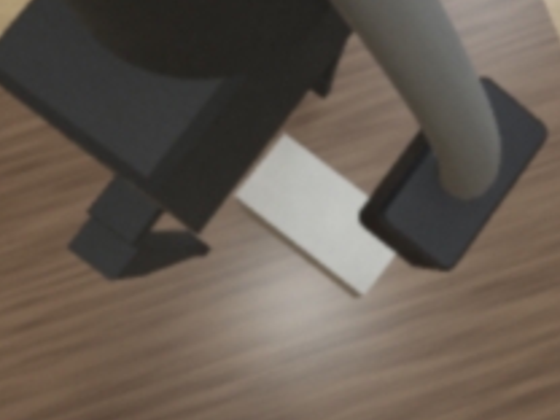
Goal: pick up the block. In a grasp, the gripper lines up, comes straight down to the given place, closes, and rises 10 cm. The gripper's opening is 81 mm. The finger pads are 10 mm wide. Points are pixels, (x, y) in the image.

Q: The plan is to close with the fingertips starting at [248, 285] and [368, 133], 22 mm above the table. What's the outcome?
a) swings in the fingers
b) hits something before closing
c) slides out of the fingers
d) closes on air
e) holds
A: e
